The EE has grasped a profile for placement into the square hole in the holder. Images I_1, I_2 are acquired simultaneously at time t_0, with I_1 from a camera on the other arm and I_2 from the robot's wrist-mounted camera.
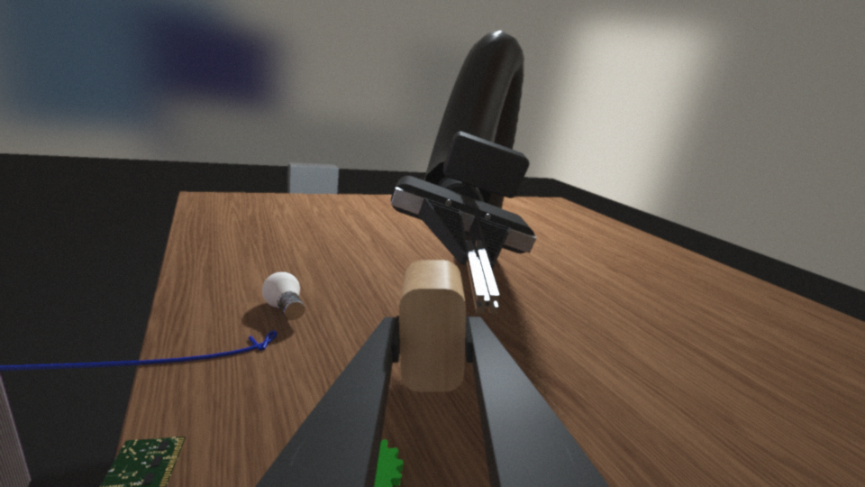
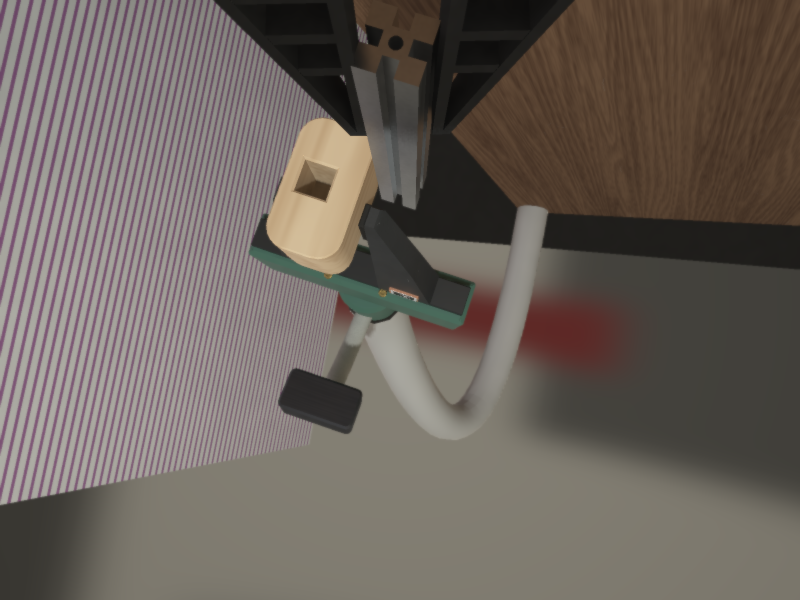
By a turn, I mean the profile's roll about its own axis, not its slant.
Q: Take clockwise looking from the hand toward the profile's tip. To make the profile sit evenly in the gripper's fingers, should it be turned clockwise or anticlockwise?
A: Anticlockwise
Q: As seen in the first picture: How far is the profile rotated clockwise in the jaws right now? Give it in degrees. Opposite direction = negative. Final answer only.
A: -19
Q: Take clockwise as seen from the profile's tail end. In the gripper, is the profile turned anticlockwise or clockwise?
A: Clockwise
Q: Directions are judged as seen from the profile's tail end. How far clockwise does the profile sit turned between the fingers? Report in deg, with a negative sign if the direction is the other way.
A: 19
